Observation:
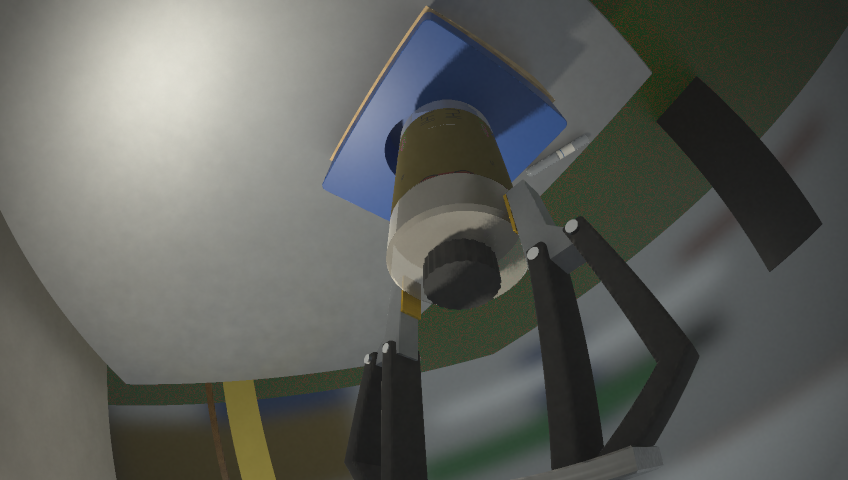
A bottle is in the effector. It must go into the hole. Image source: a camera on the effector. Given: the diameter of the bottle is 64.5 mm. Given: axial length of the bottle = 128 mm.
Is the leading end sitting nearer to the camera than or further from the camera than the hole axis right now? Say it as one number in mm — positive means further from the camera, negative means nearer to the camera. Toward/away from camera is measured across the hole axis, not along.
-23

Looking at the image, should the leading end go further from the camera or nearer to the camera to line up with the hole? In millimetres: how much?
Further, 23 mm
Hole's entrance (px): [429, 152]
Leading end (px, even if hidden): [446, 141]
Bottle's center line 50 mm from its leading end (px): [451, 180]
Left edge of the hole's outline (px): [384, 154]
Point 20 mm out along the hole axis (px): [429, 165]
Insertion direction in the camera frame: [0.02, -0.70, 0.72]
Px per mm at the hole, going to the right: 1.3
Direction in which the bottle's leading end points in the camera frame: [0.00, -0.69, 0.73]
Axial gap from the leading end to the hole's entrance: 25 mm
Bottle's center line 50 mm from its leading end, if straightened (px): [449, 181]
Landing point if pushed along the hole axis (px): [445, 126]
